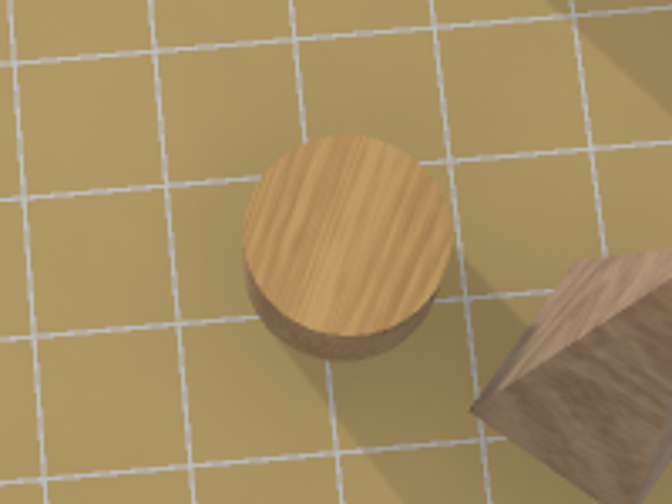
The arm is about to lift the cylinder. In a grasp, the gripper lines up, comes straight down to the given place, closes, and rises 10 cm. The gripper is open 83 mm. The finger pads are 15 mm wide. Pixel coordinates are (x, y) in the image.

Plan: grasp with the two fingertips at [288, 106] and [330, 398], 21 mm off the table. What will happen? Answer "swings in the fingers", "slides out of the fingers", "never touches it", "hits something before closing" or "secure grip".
secure grip
